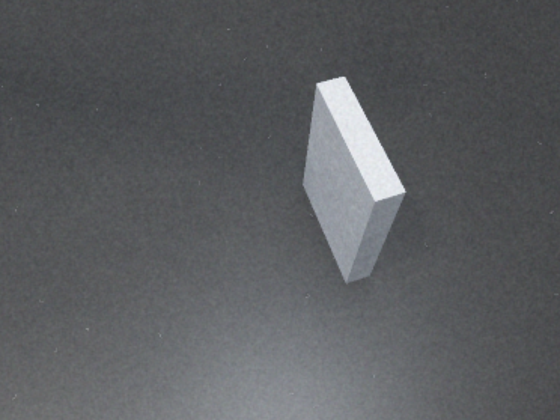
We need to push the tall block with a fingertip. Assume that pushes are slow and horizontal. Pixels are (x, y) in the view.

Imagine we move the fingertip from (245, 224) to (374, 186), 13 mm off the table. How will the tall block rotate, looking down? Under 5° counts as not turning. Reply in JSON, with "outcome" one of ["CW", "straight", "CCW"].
{"outcome": "CW"}
